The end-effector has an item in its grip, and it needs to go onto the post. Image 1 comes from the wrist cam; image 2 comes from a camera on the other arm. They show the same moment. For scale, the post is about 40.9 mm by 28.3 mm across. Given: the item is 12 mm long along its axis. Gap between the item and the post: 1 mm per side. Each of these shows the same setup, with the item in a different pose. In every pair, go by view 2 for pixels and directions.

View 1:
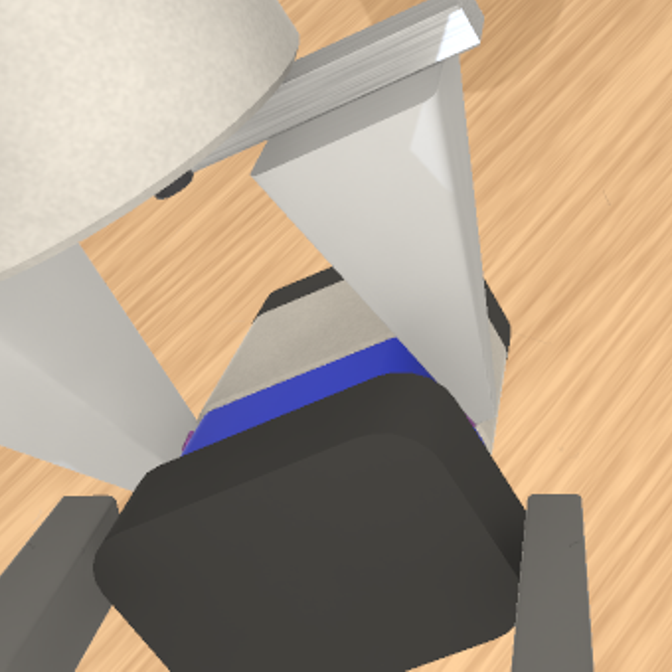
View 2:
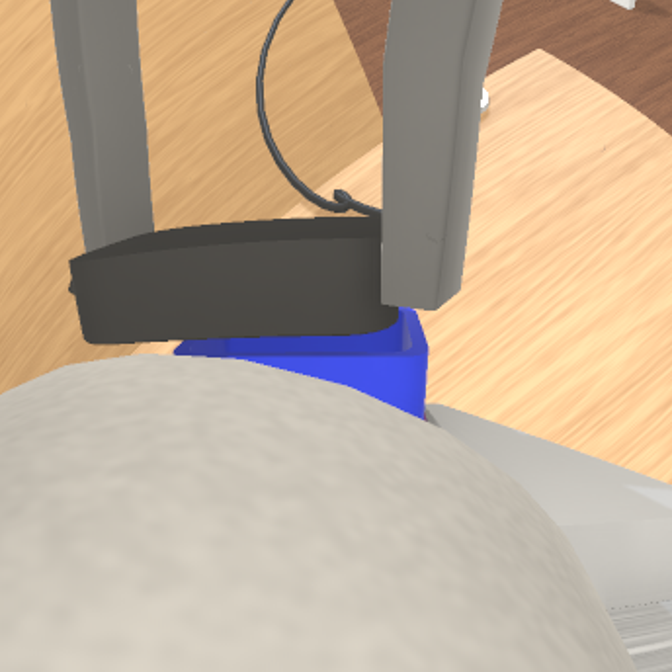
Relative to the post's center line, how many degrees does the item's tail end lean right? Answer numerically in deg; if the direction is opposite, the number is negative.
0
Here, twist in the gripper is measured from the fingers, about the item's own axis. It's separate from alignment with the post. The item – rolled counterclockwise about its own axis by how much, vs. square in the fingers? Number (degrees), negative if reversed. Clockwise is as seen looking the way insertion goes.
25
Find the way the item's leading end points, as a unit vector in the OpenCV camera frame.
[0.01, 0.87, 0.50]
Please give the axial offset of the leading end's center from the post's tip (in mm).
6 mm

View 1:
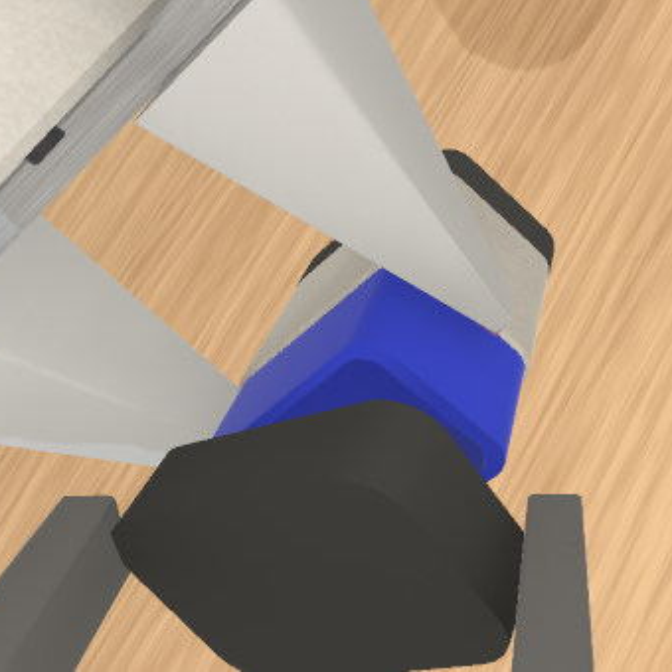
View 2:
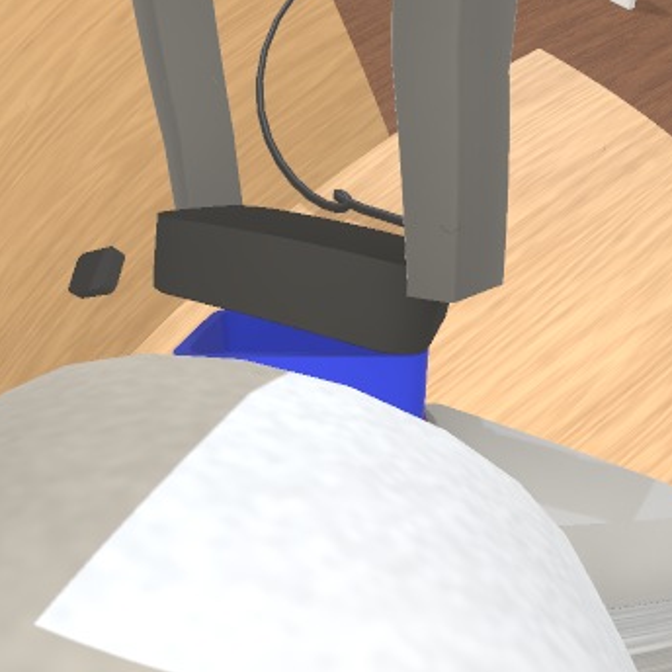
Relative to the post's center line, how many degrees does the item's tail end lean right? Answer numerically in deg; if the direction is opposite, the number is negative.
11
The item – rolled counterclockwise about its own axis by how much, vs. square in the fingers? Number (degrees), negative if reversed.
28
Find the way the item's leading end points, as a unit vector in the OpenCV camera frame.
[-0.19, 0.85, 0.50]
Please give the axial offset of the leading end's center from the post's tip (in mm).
5 mm

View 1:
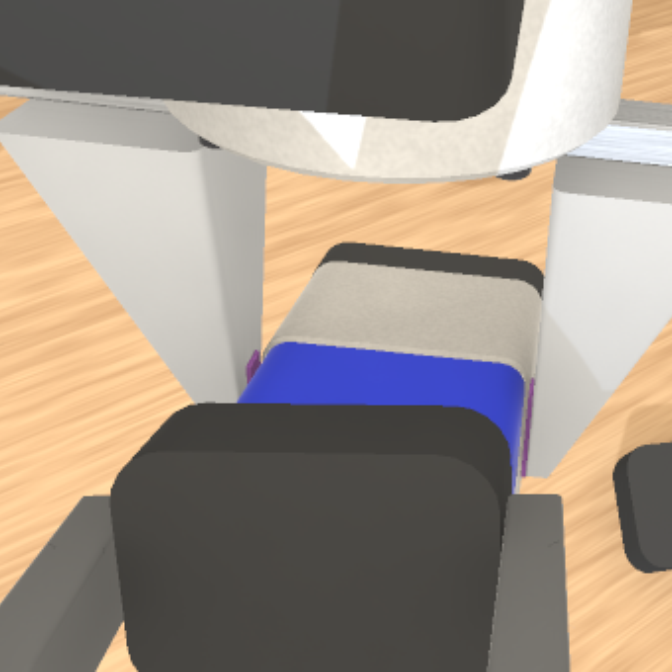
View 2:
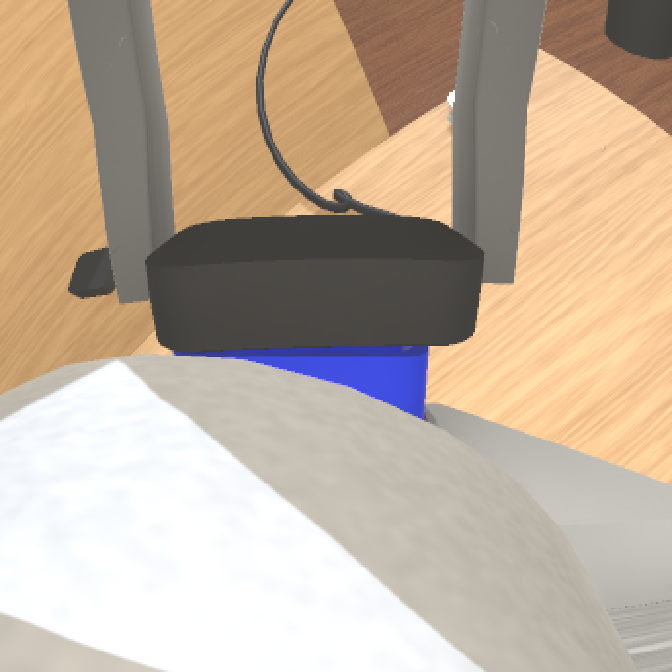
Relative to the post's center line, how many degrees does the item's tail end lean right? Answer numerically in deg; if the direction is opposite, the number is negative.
1
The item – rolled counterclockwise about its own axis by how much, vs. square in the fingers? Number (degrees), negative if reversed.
0
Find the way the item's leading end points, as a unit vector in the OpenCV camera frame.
[-0.02, 0.82, 0.57]
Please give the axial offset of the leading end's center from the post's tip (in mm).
5 mm

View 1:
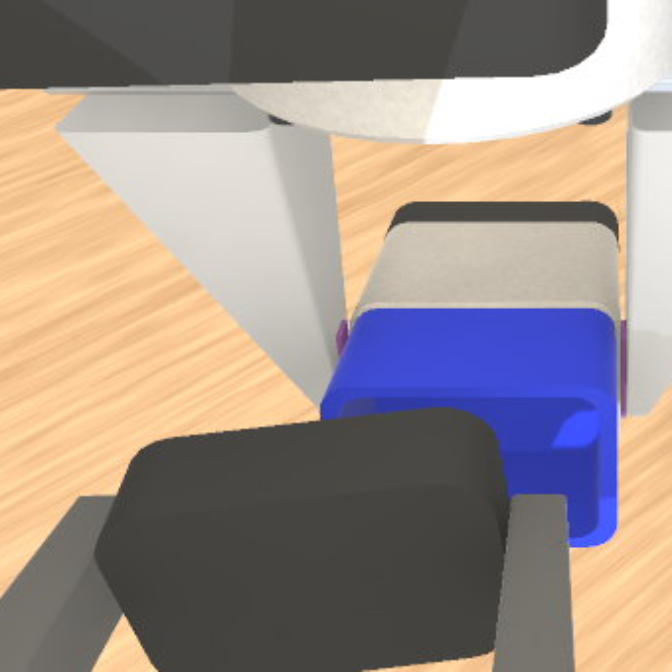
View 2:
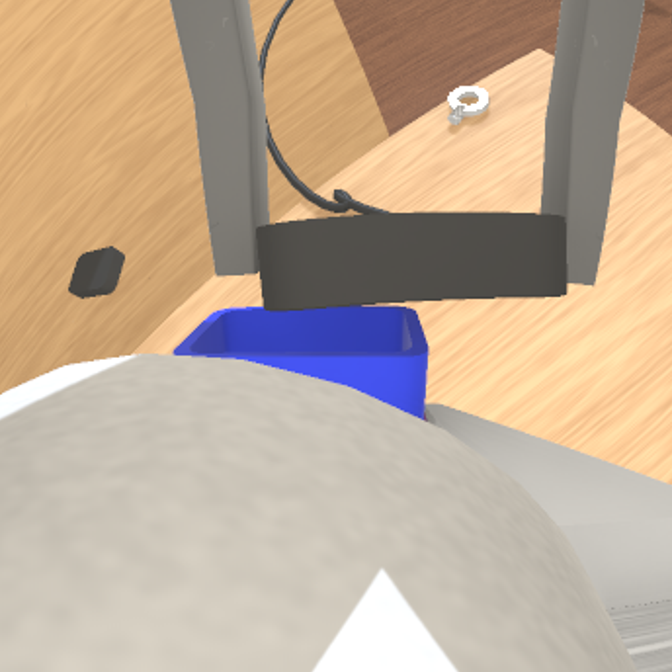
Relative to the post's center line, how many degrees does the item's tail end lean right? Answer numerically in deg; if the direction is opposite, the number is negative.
-4
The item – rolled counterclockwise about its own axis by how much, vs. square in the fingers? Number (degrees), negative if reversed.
5
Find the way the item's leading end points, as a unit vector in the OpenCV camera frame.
[0.07, 0.93, 0.35]
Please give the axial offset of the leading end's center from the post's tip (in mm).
6 mm

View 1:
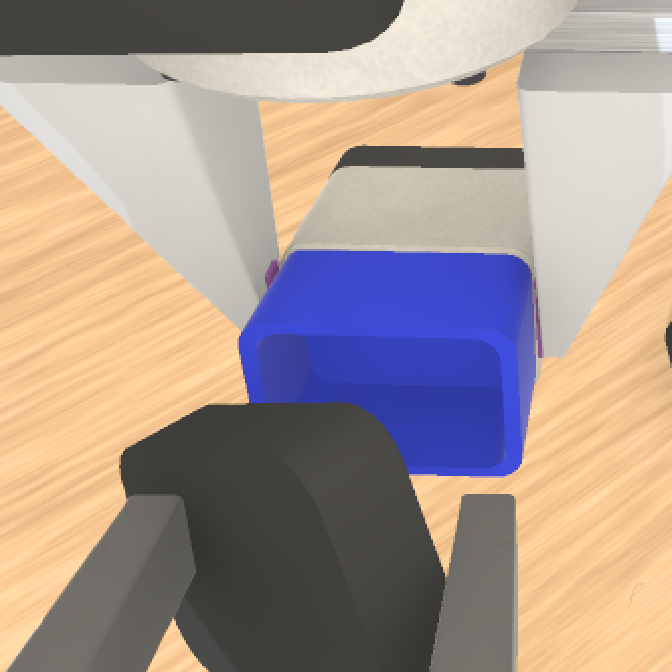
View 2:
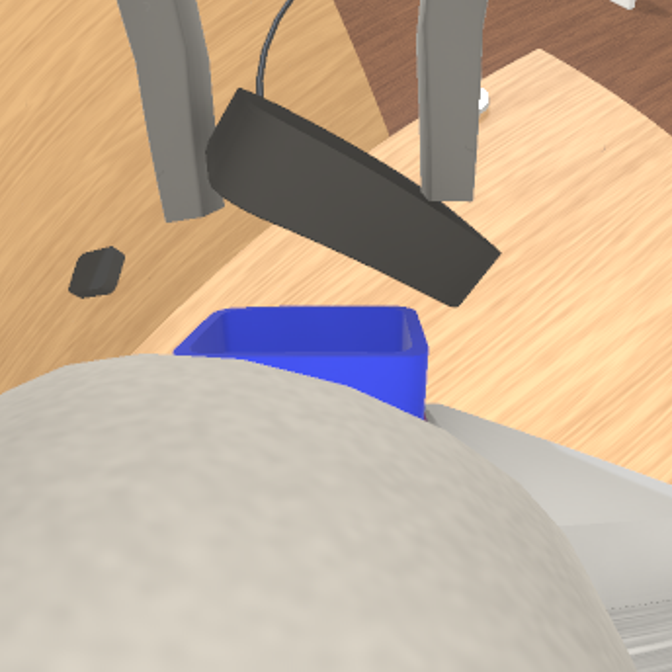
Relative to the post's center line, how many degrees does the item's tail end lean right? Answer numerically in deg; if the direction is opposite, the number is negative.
32
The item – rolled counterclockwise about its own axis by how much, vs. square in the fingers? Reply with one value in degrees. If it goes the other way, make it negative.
22
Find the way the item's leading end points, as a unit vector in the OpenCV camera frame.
[-0.54, 0.67, 0.51]
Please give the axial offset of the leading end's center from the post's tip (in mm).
18 mm
